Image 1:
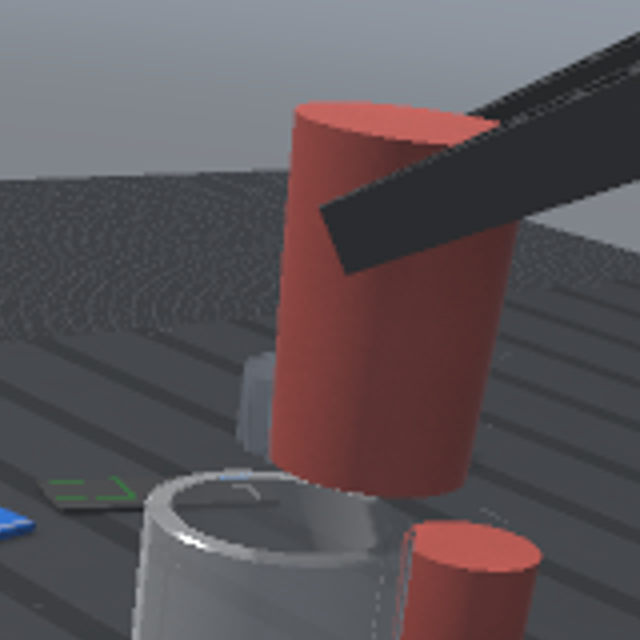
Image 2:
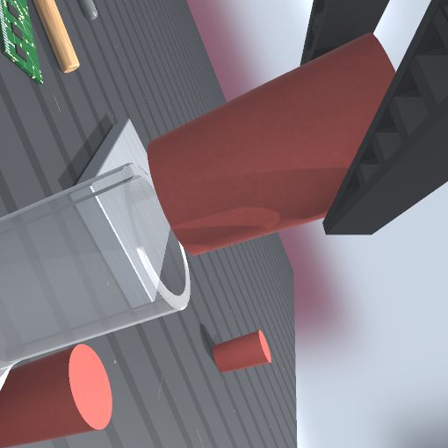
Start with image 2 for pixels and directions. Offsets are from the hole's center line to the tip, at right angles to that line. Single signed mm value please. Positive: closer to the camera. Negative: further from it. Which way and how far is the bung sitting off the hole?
6.9
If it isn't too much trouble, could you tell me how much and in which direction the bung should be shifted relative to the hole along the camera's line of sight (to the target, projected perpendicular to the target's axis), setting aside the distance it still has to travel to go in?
6.9 mm away from the camera
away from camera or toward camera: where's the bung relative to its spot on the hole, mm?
toward camera, 6.9 mm
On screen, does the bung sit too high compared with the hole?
Yes
